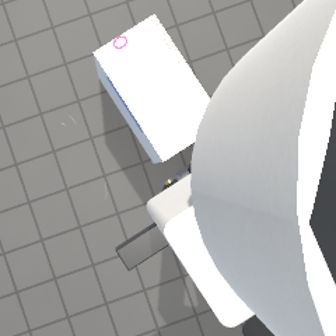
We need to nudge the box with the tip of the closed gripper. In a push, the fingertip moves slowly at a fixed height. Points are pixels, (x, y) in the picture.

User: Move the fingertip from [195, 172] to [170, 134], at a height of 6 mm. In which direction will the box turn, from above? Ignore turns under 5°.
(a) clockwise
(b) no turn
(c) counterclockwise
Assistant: b

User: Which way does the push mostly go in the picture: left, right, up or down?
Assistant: up
